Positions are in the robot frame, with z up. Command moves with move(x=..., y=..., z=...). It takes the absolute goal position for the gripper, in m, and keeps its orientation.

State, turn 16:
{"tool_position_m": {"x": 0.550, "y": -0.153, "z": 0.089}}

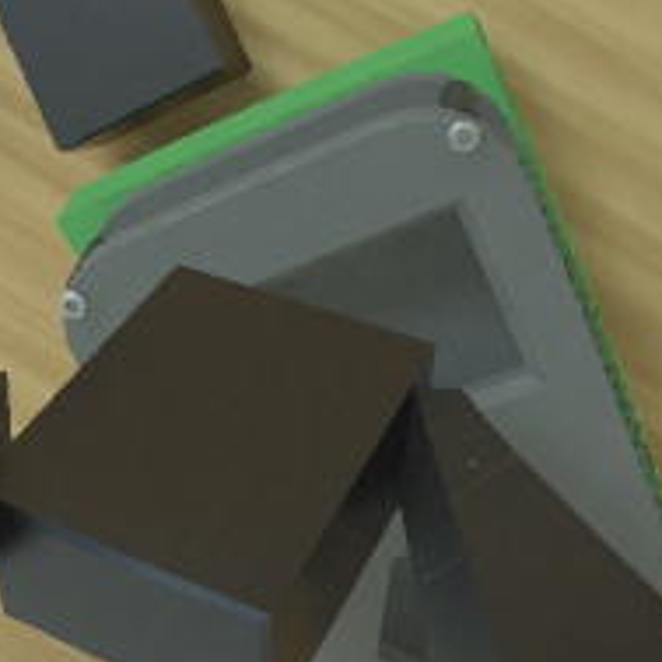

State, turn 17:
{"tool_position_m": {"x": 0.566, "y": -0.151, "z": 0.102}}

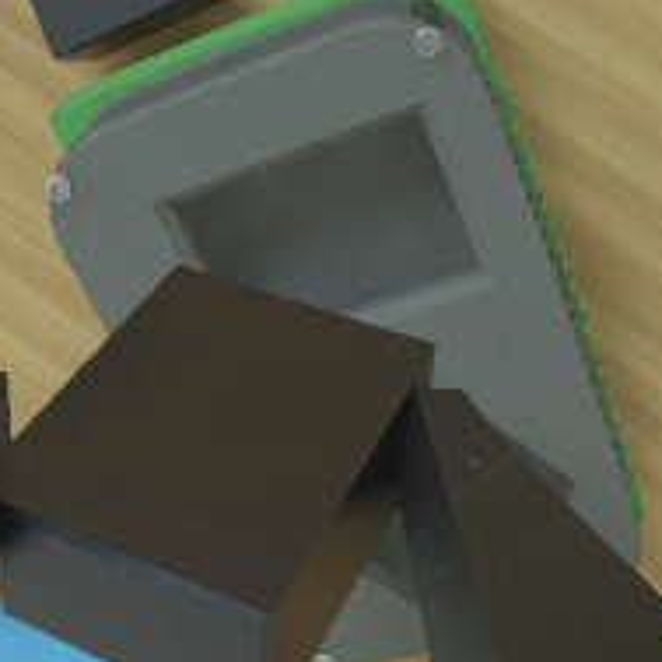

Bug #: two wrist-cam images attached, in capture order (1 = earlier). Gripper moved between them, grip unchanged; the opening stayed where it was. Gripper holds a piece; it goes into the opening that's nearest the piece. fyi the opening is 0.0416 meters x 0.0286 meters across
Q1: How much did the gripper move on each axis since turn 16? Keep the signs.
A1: {"x": 0.016, "y": 0.002, "z": 0.013}
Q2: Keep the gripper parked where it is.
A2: move(x=0.566, y=-0.151, z=0.102)
